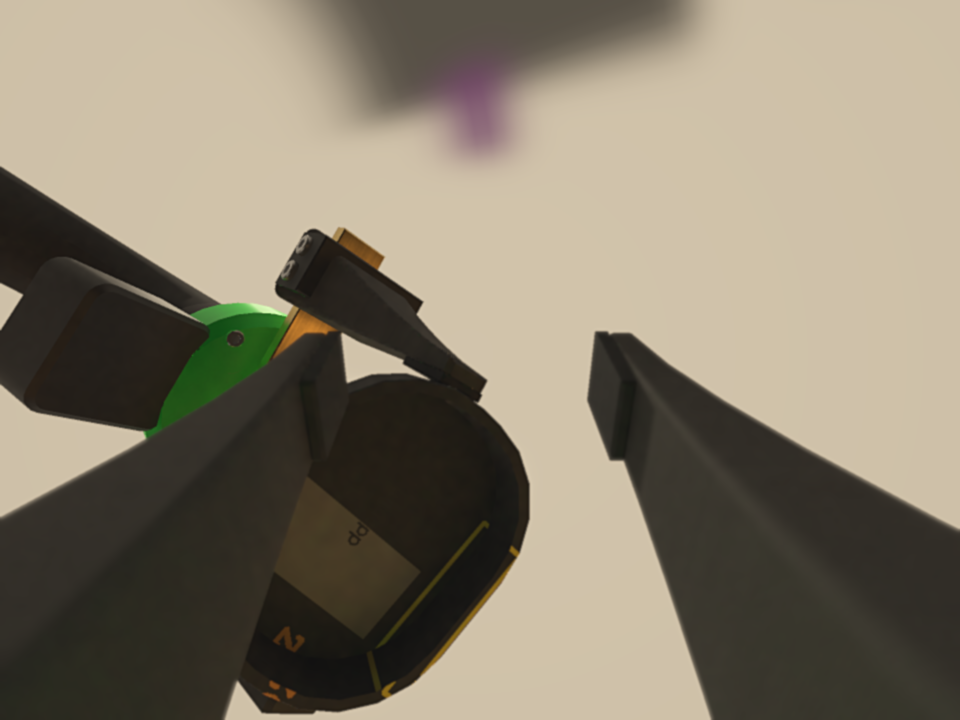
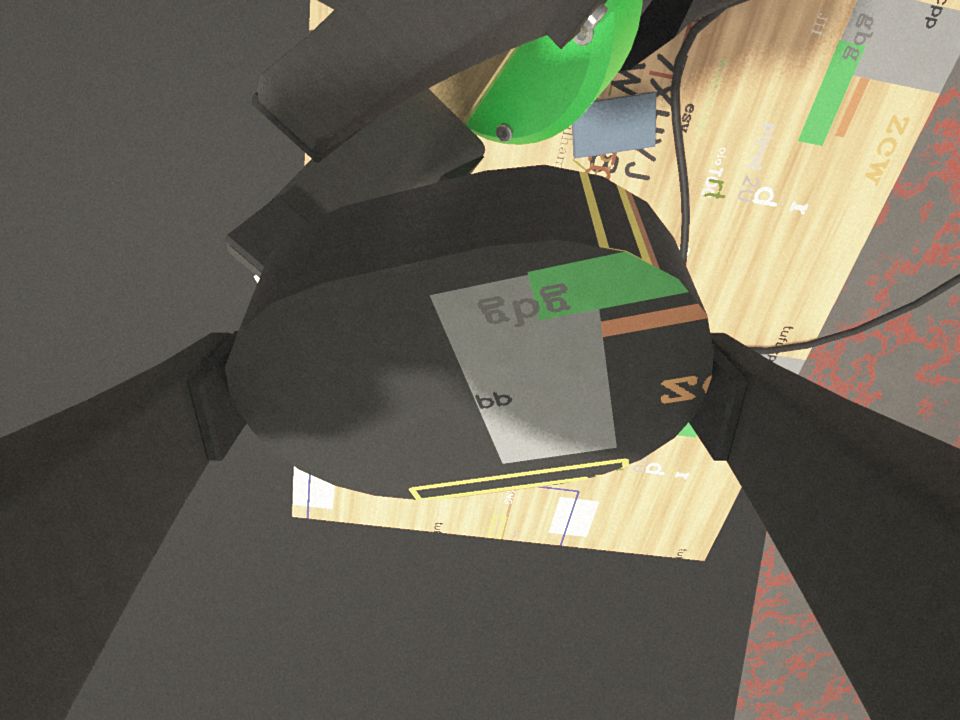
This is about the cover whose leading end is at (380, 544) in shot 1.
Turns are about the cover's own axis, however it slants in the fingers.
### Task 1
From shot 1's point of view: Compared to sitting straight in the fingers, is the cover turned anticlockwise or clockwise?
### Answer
Clockwise

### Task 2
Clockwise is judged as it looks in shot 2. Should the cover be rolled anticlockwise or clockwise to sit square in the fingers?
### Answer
Clockwise
